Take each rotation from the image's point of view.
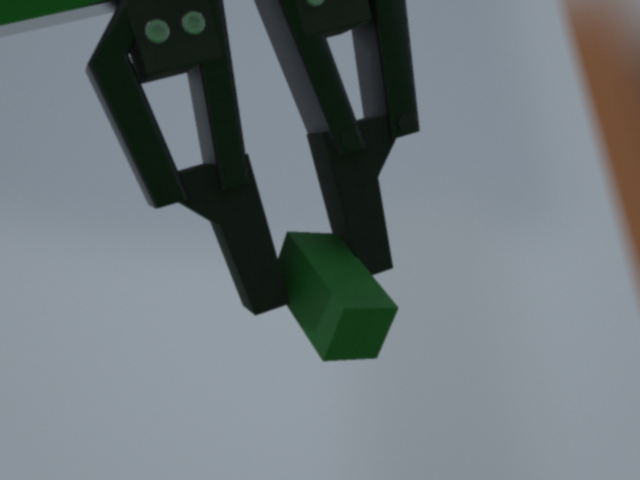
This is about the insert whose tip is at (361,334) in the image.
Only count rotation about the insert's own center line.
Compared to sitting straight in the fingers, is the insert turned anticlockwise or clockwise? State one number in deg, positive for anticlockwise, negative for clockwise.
-24
